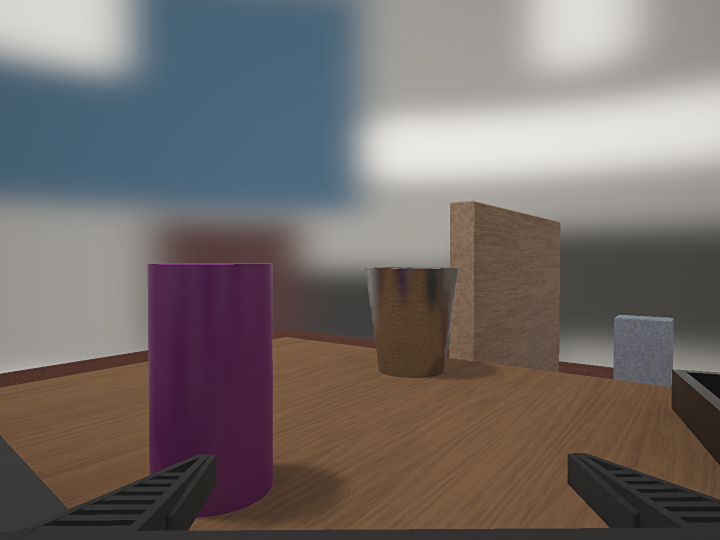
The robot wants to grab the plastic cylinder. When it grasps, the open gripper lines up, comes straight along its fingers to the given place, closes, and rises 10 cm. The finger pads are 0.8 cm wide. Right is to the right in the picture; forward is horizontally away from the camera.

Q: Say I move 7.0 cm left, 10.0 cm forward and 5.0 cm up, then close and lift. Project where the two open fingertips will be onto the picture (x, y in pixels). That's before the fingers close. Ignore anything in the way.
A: [129, 271] and [329, 271]

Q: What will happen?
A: It's held firmly, and lifts cleanly.
